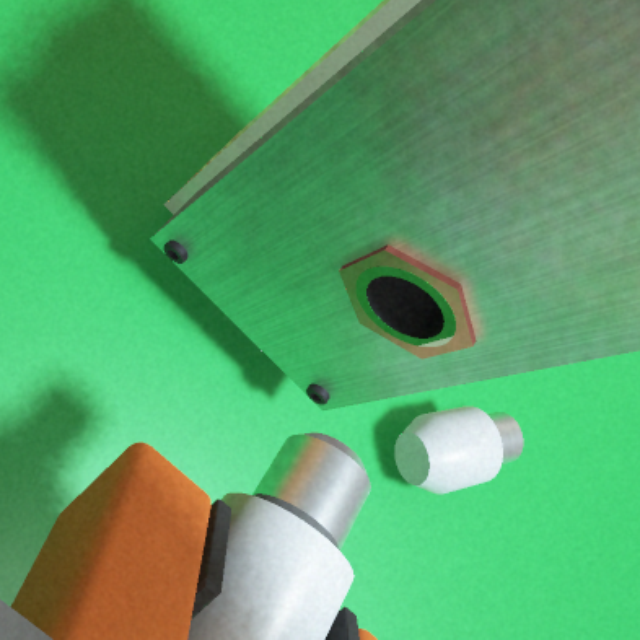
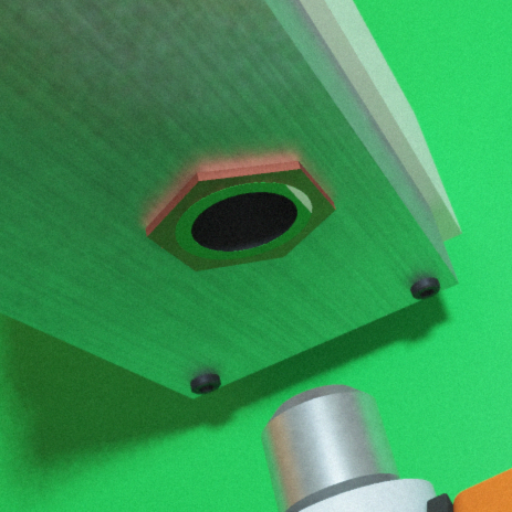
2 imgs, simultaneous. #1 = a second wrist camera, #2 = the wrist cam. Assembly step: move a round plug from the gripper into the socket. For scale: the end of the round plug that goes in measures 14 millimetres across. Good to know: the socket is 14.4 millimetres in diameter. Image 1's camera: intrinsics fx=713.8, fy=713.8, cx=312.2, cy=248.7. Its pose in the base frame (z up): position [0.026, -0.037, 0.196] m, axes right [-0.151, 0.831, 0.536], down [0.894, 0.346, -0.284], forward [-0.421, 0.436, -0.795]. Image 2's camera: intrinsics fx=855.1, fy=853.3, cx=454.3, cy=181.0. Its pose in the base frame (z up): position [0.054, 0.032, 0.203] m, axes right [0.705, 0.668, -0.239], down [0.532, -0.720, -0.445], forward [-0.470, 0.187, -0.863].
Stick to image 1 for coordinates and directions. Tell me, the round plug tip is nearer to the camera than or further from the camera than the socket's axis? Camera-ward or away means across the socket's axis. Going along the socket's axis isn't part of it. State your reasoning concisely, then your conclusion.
Image 1: tip at (333, 454), socket at (404, 307)
Image 2: tip at (315, 404), socket at (245, 222)
Let g be the gap along the axis, d the offset away from image 1's camera, and s the offset to the right in image 1
s ≈ 2.7 mm
In image 1 it looks 23.5 mm out along the axis: 0.82 g + 0.58 d - 0.01 s = 23.5
In image 2 it looks 2.8 mm across the axis (right is positive): 0.7 d + 0.71 s = 2.8
Solving: g = 27.8 mm, d = 1.3 mm
Answer: further

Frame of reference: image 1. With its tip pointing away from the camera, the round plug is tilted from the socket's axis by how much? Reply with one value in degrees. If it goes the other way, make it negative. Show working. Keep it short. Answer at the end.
Tip at (333, 454)
20 mm back along its center line: (262, 581)
If it were straight, that would be at (257, 578)
The difference has a component of 0.7 px nearer to the camera
At about 1.8 px/mm, that's 0.7 / 1.8 = 0.4 mm
Its tail end leans asin(0.4 / 20) = 1° that way, so its tip points further from the camera
Answer: 1

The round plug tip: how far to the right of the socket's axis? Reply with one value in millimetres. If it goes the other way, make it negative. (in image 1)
2.7

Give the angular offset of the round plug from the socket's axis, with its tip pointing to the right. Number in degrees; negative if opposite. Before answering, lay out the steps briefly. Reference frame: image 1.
Tip at (333, 454)
20 mm back along its center line: (262, 581)
If it were straight, that would be at (257, 578)
The difference has a component of 5.5 px to the right
At about 7.87 px/mm, that's 5.5 / 7.87 = 0.7 mm
Its tail end leans asin(0.7 / 20) = 2° that way, so its tip points to the left
Answer: -2

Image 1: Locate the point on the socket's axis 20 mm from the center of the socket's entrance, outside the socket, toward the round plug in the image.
(346, 399)

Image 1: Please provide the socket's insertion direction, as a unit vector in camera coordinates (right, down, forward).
[0.51, -0.64, 0.57]

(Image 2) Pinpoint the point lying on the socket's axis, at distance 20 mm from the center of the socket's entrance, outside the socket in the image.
(278, 354)

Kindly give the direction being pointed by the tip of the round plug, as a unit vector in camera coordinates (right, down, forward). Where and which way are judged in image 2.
[-0.34, -0.78, 0.53]

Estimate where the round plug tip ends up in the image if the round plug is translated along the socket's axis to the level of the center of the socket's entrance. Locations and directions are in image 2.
(265, 214)

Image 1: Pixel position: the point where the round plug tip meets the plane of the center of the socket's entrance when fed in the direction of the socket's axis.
(415, 320)
